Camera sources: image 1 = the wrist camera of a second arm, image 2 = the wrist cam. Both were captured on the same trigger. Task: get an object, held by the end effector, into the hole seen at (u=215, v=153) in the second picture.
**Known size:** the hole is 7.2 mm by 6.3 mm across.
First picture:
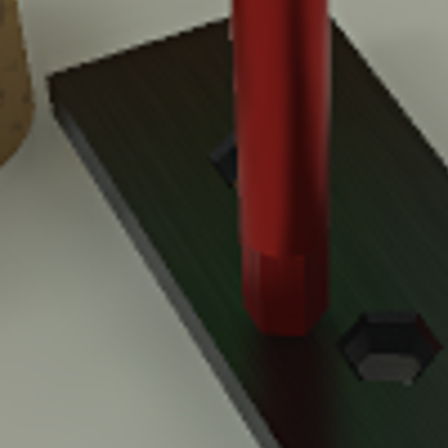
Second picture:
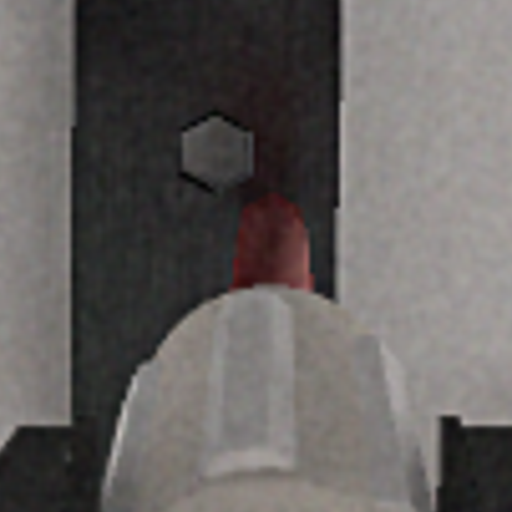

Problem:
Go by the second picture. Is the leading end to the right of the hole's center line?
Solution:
yes
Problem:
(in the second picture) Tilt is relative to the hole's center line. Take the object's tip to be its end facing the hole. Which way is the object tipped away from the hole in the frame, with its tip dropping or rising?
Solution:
dropping
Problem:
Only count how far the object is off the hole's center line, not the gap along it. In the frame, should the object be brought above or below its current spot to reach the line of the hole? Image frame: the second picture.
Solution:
Above
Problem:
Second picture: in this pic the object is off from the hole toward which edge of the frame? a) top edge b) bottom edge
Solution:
b
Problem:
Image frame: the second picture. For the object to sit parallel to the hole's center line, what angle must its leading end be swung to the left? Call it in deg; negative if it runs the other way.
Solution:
1
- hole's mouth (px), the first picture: (389, 346)
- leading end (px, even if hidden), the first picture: (285, 310)
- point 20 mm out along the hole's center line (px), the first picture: (385, 160)
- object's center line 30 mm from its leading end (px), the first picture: (280, 27)
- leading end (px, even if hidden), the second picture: (272, 225)
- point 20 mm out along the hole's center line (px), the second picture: (213, 194)
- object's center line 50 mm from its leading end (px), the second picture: (271, 329)
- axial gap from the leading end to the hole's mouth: 0.3 mm
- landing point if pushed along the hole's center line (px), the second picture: (272, 224)
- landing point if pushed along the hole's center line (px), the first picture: (286, 313)
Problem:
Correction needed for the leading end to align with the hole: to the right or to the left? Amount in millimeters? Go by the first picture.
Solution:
right, 8.1 mm
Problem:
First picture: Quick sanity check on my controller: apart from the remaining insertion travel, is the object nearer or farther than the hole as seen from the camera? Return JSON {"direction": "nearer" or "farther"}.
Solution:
{"direction": "farther"}
